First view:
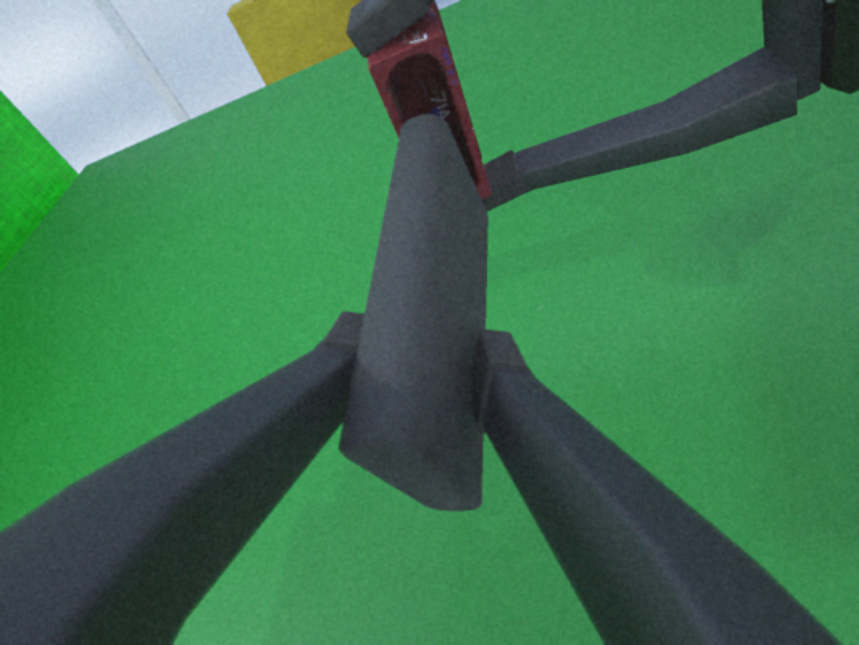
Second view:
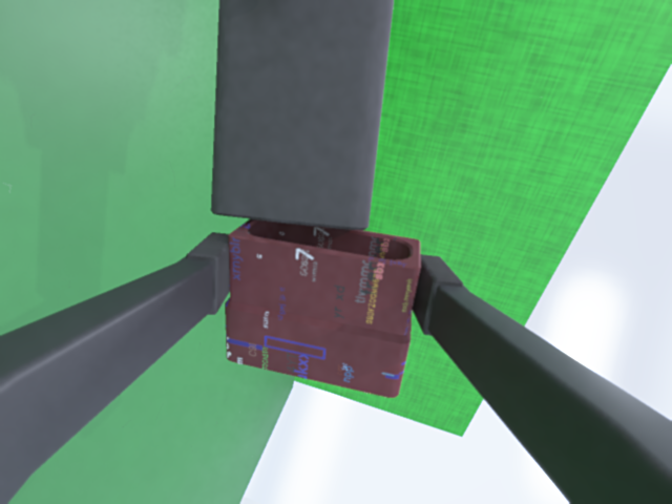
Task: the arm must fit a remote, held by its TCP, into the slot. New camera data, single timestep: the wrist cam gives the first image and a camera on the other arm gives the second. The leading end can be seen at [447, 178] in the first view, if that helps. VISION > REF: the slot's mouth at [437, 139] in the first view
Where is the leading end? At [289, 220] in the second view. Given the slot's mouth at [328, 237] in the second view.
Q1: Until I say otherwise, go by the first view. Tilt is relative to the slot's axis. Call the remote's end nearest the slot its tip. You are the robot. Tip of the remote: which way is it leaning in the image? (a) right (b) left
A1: a

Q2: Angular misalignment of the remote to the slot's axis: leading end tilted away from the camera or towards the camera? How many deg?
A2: towards, 4°

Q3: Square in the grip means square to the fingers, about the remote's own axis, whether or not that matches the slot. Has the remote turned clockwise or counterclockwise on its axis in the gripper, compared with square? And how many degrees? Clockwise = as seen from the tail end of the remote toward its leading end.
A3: counterclockwise, 30°

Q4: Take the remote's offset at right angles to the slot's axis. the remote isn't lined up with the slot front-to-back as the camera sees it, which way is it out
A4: back, away from the camera

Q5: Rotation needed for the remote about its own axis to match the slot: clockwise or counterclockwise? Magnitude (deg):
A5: clockwise, 5°
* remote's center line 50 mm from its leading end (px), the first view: [434, 315]
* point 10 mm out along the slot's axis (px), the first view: [443, 157]
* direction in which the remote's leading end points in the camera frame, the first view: [0.08, -0.83, 0.55]
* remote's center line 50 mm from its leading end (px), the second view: [304, 29]
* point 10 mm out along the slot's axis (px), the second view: [331, 202]
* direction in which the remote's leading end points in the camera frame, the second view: [-0.10, 0.98, 0.17]
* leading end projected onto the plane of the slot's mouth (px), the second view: [289, 229]
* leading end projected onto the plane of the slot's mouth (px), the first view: [446, 174]

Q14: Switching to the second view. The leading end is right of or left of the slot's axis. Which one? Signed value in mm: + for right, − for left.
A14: -11

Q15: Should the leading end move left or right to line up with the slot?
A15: right
